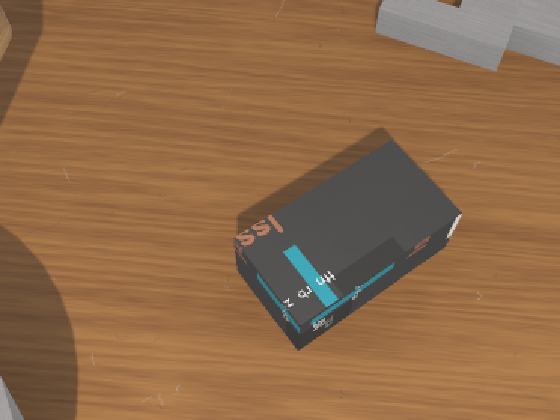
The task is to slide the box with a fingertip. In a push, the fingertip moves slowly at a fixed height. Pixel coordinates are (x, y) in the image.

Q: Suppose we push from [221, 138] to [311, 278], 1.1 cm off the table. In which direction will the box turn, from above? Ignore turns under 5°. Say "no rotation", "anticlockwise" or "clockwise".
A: anticlockwise

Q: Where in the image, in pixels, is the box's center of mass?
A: [345, 242]
